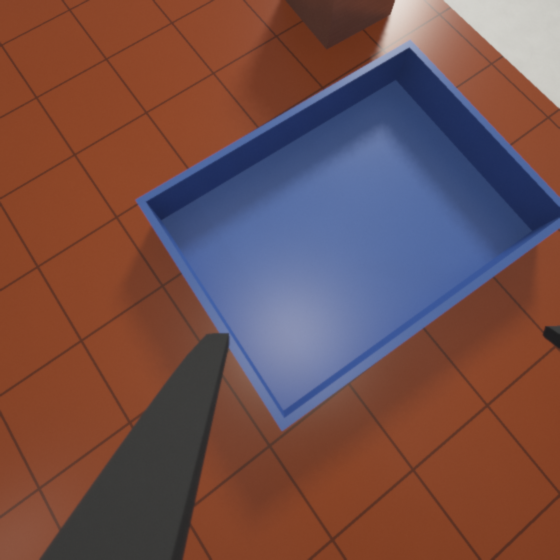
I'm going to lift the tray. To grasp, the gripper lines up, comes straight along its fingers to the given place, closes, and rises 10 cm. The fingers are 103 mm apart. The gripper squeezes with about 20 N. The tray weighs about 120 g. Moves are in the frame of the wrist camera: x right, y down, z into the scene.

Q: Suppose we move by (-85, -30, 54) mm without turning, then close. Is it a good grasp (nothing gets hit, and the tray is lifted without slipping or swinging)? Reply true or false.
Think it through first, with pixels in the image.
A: Open fingertips: (69, 255) and (282, 251)
Their height above the table: 34 mm
Way in: clear.
Between the pads: nothing. They close 7 mm short of it.
Answer: false

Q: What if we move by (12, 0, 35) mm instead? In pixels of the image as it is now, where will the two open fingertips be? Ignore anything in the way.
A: (270, 323) and (509, 318)

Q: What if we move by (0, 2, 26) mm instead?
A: (239, 330) and (493, 324)
